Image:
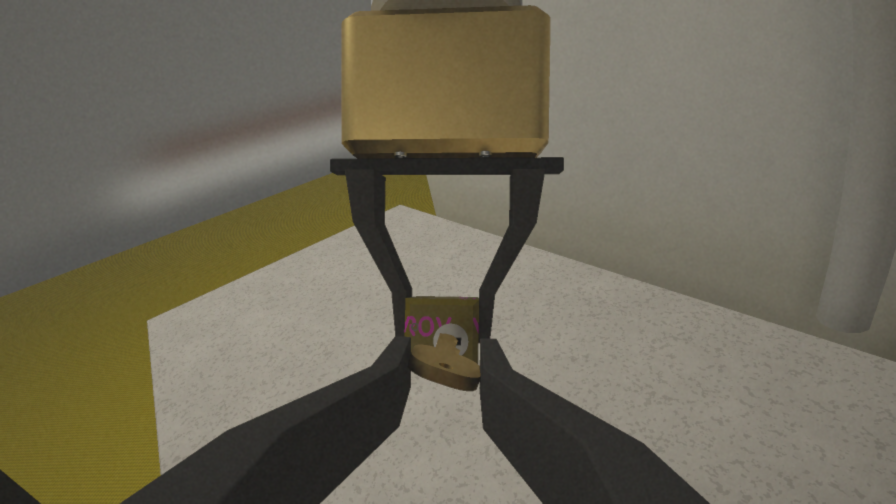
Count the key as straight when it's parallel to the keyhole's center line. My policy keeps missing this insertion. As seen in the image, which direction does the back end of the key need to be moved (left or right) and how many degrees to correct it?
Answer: Left, 2 degrees

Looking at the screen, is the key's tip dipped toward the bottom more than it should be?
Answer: No

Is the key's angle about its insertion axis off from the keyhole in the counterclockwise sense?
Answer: No.

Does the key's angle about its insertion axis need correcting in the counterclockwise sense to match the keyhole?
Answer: Yes.

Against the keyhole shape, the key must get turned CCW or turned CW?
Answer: CCW

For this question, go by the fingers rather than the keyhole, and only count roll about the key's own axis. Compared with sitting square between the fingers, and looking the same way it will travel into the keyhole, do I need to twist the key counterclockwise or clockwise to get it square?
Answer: counterclockwise

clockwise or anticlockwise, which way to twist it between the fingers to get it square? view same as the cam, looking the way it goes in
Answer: anticlockwise

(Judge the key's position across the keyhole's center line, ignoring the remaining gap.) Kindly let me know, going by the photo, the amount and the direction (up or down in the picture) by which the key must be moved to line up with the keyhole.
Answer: Down, 3 mm
